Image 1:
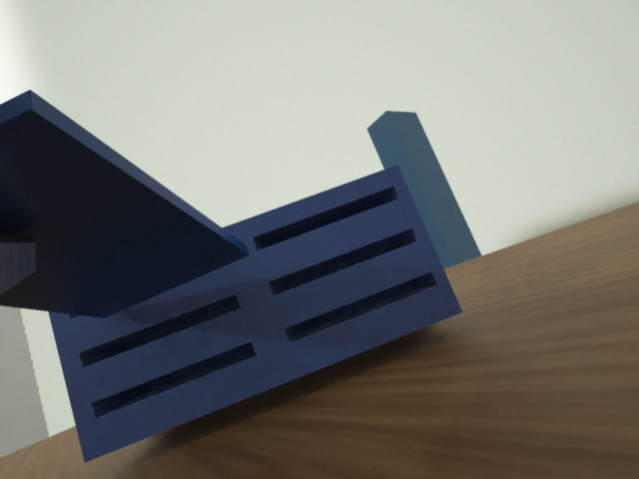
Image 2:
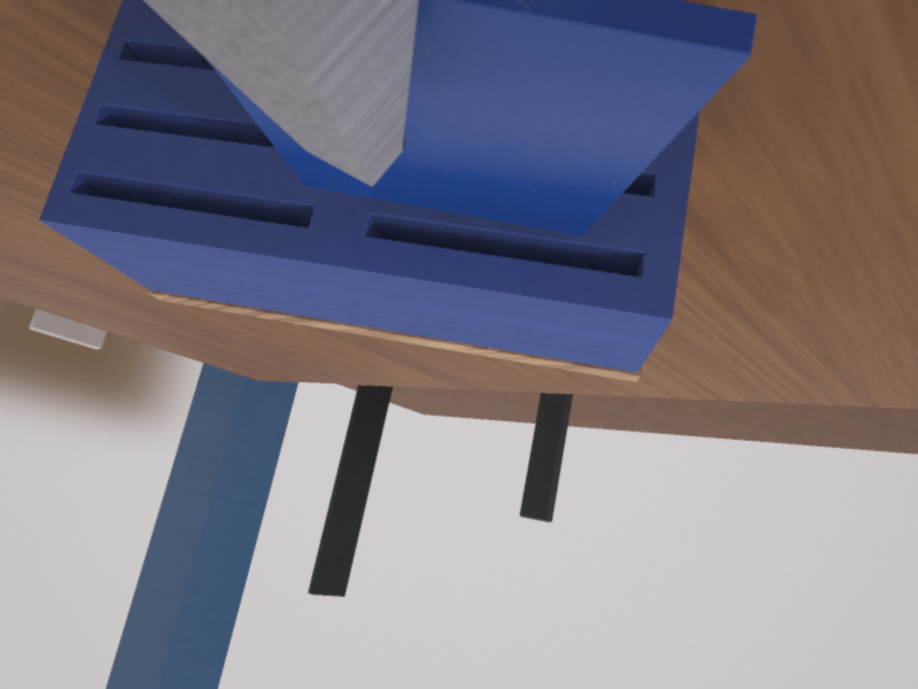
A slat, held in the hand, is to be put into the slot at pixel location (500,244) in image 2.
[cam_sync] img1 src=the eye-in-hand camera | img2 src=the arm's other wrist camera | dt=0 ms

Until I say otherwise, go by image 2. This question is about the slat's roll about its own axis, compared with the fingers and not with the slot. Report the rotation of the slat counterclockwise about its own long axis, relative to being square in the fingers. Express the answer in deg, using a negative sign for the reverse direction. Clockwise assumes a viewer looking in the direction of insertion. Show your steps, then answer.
Across its leading end, its midline runs from [306, 176] to [583, 226]
Square in the fingers, that would run from [330, 122] to [561, 281]
So it's rolled about 24° counterclockwise
Answer: 24
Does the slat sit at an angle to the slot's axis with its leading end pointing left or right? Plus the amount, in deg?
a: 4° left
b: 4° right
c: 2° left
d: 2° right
a
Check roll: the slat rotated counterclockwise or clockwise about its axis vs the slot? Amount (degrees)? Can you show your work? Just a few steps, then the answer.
Across its leading end, its midline runs from [306, 176] to [583, 226]
Matched to the slot, that would run from [307, 175] to [583, 228]
So it's rolled about 1° counterclockwise
Answer: Counterclockwise, 1°
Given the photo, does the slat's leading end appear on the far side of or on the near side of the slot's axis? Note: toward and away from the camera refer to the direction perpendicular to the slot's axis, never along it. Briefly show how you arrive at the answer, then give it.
Image 2: leading end at [445, 201], slot at [500, 244]
Image 1: leading end at [174, 282], slot at [147, 283]
Let g be the gap along the axis, d the offset away from image 2's camera, and s the offset to the right in image 2
s ≈ -11.3 mm
In image 2 it looks 11.6 mm out along the axis: 0.4 g + 0.91 d + 0.07 s = 11.6
In image 1 it looks -10.1 mm out along the axis: 0.42 g - 0.68 d + 0.59 s = -10.1
Solving: g = 8.1 mm, d = 10.1 mm
Answer: Far side
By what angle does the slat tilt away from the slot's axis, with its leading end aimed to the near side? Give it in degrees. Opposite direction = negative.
-14
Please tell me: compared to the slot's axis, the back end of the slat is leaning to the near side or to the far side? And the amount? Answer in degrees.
Near side, 14°
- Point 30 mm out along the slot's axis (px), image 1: [108, 278]
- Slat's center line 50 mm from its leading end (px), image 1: [73, 249]
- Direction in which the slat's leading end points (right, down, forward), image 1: [0.20, 0.30, 0.93]
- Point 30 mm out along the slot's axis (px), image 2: [494, 184]
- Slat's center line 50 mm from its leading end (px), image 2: [442, 126]
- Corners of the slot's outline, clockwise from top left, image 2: [369, 213], [645, 252], [641, 276], [364, 235]
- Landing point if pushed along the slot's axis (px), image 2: [449, 216]
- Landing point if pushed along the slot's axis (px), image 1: [182, 283]
